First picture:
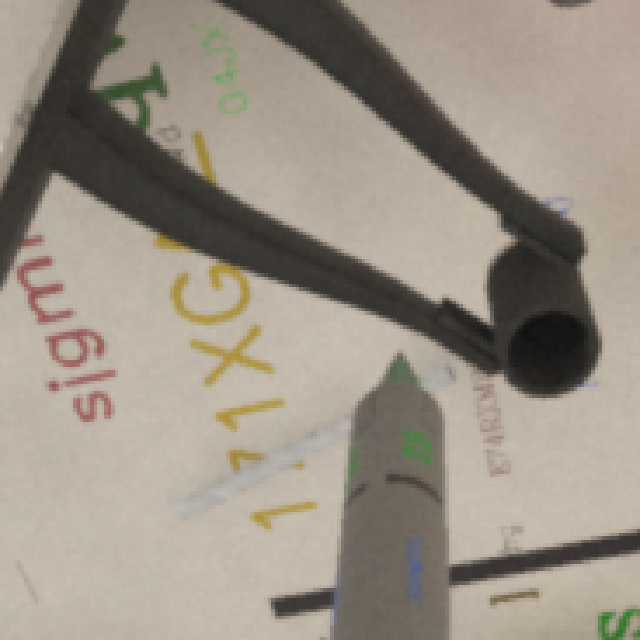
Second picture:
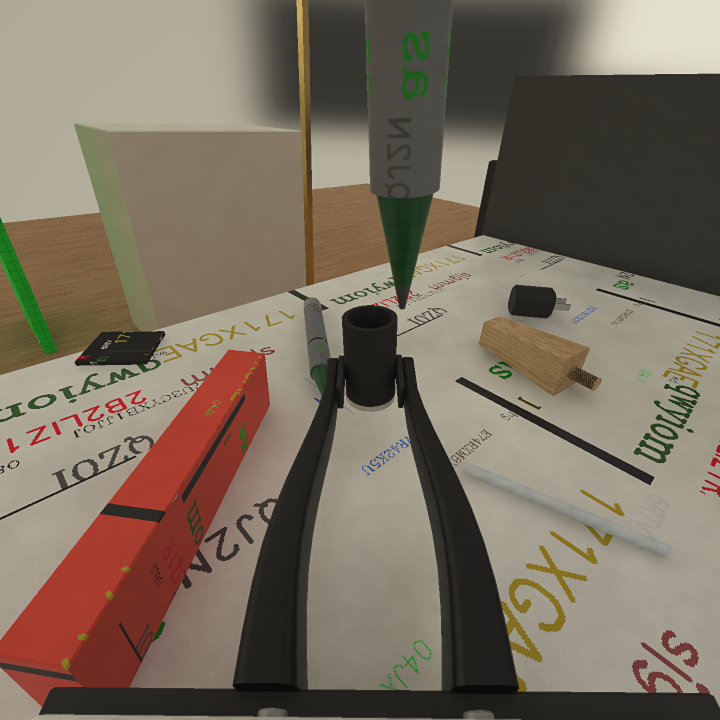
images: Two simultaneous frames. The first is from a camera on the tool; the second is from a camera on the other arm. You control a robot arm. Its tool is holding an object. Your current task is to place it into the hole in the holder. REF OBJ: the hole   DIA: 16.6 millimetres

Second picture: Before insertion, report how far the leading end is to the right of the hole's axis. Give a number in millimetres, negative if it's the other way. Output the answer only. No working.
10.2
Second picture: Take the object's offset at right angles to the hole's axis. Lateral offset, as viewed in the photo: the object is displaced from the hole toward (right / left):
Right
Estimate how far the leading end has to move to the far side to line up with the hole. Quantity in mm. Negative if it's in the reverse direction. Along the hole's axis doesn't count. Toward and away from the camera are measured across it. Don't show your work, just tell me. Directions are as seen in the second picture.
29.4
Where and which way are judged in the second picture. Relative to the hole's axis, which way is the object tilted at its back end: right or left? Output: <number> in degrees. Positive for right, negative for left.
-1
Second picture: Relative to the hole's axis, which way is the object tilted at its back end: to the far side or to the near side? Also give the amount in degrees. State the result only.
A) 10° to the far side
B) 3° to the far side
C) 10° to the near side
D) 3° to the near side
D
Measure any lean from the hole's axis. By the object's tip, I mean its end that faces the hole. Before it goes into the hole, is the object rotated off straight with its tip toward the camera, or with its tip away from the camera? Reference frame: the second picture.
It's rotated with its tip away from the camera.
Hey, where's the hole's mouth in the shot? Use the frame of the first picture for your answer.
[549, 351]
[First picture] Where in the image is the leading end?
[400, 355]
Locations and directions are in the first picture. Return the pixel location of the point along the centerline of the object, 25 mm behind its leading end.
[398, 411]
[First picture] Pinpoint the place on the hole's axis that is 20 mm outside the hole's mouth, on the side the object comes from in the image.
[560, 396]
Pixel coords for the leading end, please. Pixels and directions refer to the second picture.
[402, 308]
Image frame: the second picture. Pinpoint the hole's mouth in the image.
[369, 317]
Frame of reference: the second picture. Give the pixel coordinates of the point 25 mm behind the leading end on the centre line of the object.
[404, 215]
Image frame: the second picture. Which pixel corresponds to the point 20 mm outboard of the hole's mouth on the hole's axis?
[368, 264]
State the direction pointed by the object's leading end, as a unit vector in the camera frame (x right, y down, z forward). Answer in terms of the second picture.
[0.05, 0.79, 0.61]
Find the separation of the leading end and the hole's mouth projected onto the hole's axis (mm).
18.2 mm
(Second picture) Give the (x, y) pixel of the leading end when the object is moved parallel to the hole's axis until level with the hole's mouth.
[400, 362]
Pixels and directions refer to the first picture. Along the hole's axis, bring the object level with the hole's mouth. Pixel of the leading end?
[398, 316]
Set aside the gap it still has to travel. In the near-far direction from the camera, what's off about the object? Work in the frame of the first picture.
It's too near the camera.
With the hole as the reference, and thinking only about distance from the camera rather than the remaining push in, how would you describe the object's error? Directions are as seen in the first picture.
Closer to the camera than the target
